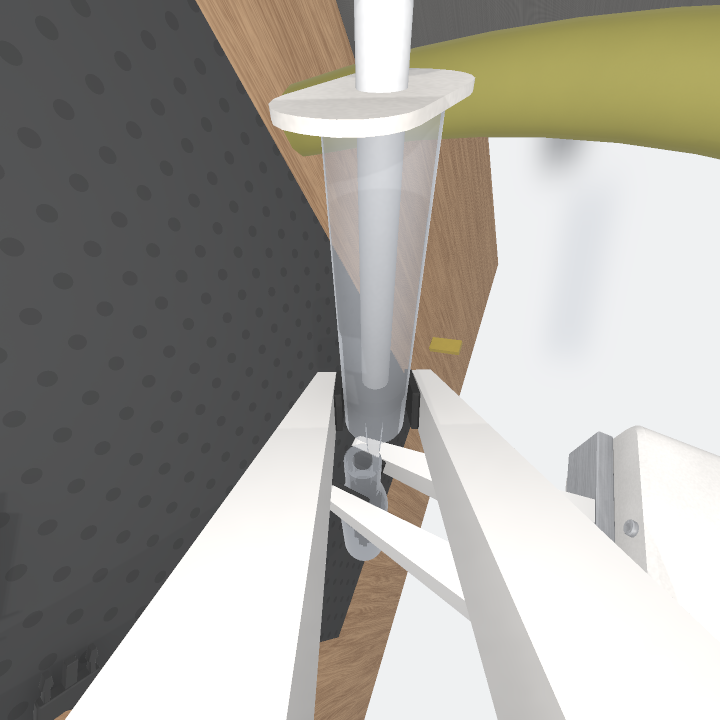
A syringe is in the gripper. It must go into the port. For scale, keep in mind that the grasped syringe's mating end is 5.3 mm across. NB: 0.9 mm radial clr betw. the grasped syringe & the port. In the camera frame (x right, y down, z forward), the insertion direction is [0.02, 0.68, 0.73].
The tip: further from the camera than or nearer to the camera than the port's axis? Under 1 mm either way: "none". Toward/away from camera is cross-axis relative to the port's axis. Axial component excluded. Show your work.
Tip at [373, 448], port at [362, 460]
Gap along the axis ≈ 7.6 mm
Pushed straight in, it lands at [373, 459]
Its miss has a component of 0.6 px further from the camera
Scale that way ≈ 2.73 px/mm
Offset = 0.6 / 2.73 = 0.2 mm
Answer: none
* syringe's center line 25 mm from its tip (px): [374, 403]
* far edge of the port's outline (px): [362, 450]
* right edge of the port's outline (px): [373, 460]
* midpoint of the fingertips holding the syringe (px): [373, 385]
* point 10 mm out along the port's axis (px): [362, 445]
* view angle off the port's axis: 27°
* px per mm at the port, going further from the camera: 2.7
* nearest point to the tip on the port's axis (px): [362, 449]
